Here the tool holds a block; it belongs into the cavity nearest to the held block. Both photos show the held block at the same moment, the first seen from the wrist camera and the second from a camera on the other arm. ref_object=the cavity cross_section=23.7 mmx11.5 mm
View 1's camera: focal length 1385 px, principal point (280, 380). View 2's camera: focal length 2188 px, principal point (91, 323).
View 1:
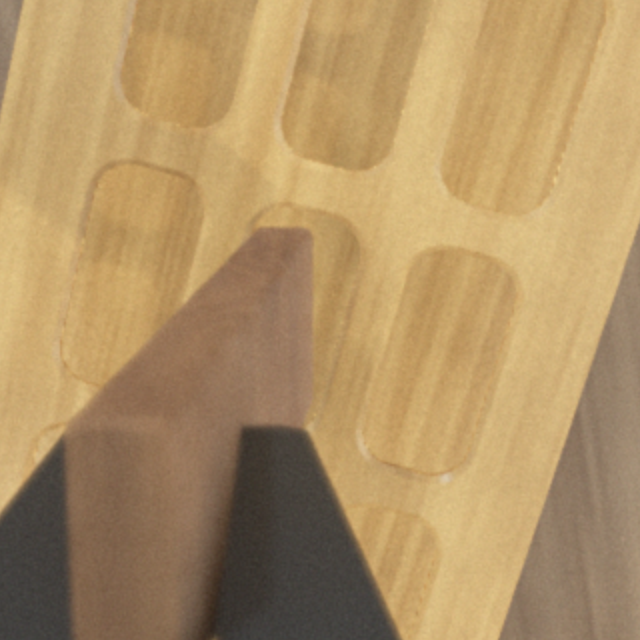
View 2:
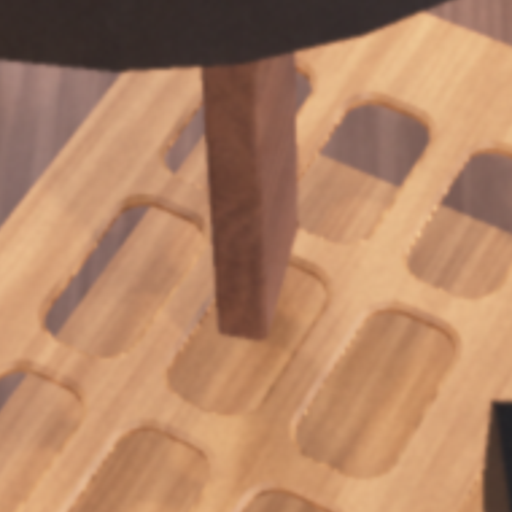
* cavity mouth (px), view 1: (284, 325)
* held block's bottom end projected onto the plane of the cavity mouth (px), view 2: (256, 314)
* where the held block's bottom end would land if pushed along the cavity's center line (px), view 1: (287, 303)
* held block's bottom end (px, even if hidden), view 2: (258, 279)
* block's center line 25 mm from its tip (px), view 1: (243, 384)
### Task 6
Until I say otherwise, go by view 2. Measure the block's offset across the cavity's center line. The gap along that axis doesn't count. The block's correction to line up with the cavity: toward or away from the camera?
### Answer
Toward
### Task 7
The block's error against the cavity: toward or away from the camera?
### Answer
Away
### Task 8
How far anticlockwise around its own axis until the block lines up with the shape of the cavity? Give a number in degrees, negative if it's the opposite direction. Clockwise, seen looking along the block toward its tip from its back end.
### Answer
-15
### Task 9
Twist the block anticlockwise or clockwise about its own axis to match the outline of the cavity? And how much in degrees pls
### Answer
15° clockwise
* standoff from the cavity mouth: 6.6 mm
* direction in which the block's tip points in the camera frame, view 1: [0.13, -0.26, 0.96]
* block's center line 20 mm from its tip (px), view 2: (254, 161)
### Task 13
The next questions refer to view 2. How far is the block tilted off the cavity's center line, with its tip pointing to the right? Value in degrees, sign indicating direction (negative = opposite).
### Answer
+4
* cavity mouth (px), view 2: (248, 329)
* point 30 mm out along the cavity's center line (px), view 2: (261, 158)
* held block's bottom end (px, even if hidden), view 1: (284, 317)
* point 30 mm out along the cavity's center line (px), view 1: (263, 407)
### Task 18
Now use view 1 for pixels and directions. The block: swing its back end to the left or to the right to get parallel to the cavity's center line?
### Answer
right
